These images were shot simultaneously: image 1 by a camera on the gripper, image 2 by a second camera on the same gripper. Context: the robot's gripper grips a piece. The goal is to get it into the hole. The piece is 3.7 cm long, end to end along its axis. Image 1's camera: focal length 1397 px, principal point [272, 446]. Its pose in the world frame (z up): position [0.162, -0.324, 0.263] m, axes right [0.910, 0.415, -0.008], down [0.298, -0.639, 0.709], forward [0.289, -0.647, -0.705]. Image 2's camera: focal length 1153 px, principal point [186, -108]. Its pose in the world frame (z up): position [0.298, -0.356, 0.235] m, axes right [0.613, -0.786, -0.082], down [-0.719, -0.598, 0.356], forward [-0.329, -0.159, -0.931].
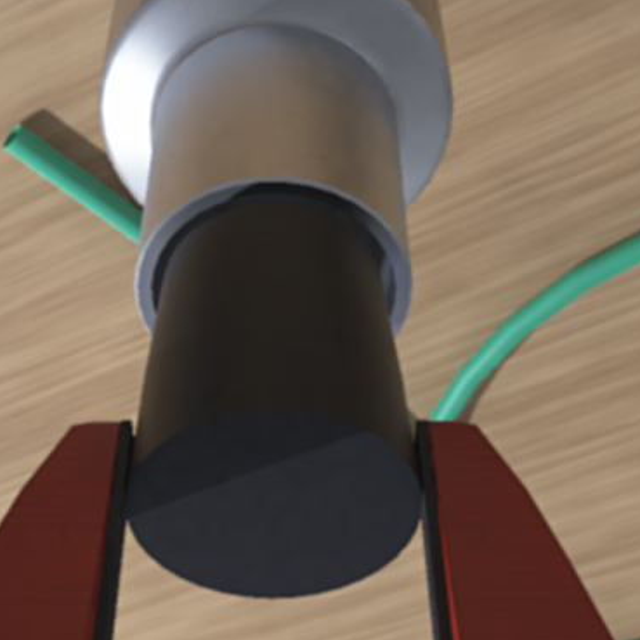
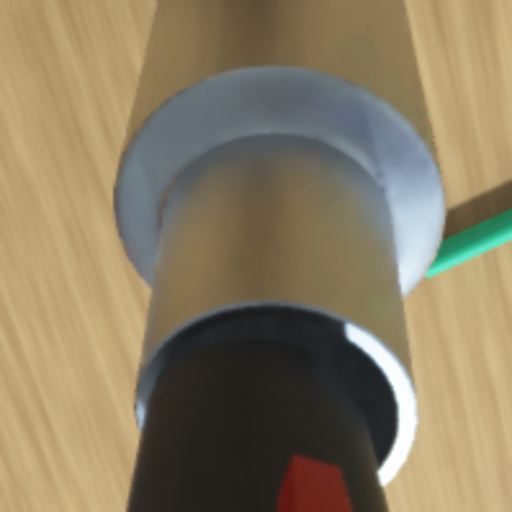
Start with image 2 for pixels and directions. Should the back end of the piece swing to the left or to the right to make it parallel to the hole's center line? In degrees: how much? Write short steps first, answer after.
Leading end at [253, 426]
10 mm back along its center line: [256, 493]
If it were straight, that would be at [251, 493]
The difference has a component of 4.5 px to the right
At about 8.55 px/mm, that's 4.5 / 8.55 = 0.5 mm
Its back end leans asin(0.5 / 10) = 3° that way, so its leading end points to the left
Answer: left, 3 degrees

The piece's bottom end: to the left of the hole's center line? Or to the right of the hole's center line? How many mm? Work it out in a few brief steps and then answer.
Leading end at [253, 426], hole at [274, 417]
Gap along the axis ≈ 2.2 mm
Pushed straight in, it lands at [254, 412]
Its miss has a component of 20.3 px to the left
Scale that way ≈ 7.89 px/mm
Offset = 20.3 / 7.89 = 2.6 mm
Answer: left, 2.6 mm

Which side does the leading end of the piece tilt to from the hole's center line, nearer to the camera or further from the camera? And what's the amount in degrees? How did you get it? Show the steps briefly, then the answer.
Leading end at [253, 426]
10 mm back along its center line: [256, 493]
If it were straight, that would be at [251, 493]
The difference has a component of 0.1 px further from the camera
At about 6.38 px/mm, that's 0.1 / 6.38 = 0.0 mm
Its back end leans asin(0.0 / 10) = 0° that way
Answer: 0 degrees

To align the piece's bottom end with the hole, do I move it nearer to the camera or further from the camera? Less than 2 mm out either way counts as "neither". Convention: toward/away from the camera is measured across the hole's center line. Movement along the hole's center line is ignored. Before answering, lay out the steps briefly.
Image 2: leading end at [253, 426], hole at [274, 417]
Image 1: leading end at [272, 290], hole at [273, 295]
Let g be the gap along the axis, d the offset away from image 2's camera, and s the offset to the right in image 2
s ≈ -2.6 mm
In image 2 it looks 1.2 mm out along the axis: 0.71 g + 0.7 d + 0.01 s = 1.2
In image 1 it looks -0.1 mm across the axis (right is positive): -0.97 d + 0.25 s = -0.1
Solving: g = 2.3 mm, d = -0.6 mm
Answer: neither
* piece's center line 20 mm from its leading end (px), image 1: [273, 403]
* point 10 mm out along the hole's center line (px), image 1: [272, 345]
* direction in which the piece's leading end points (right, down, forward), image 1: [0.00, -0.74, 0.67]
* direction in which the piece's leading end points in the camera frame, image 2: [0.03, -0.36, 0.93]
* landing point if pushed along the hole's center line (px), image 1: [272, 279]

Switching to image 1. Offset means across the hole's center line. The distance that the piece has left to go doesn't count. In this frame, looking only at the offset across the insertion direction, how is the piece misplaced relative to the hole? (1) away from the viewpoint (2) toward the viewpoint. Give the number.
2
